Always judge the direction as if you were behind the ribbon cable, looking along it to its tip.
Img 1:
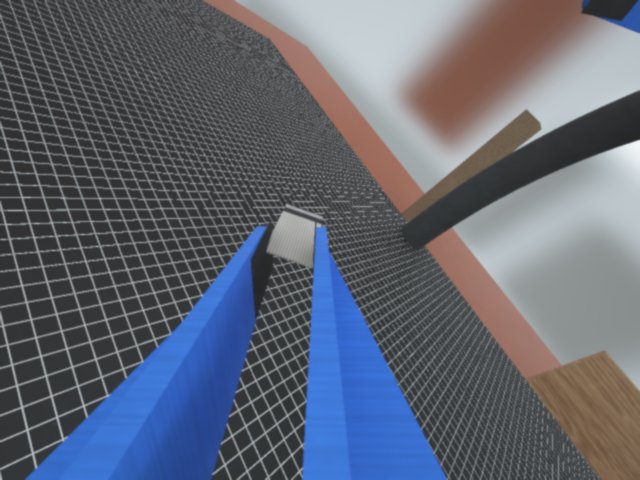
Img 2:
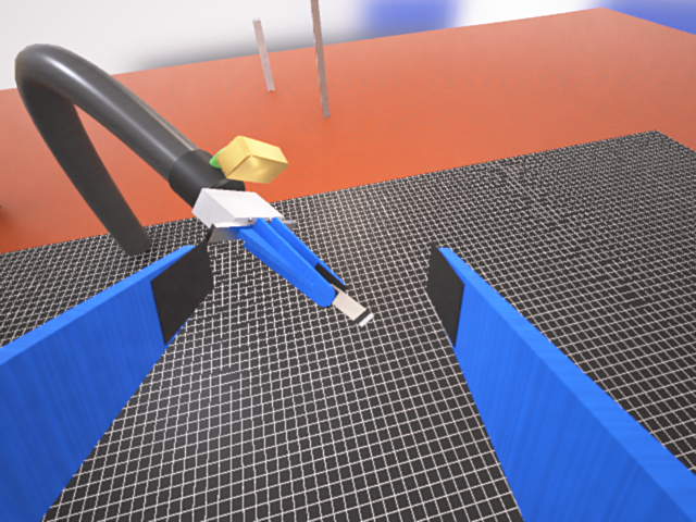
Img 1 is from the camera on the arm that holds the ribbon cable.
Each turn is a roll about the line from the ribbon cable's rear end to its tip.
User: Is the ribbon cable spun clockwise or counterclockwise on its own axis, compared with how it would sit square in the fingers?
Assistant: clockwise

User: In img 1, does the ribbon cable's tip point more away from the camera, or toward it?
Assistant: away

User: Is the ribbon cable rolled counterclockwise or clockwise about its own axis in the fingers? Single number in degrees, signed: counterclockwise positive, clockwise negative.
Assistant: -19
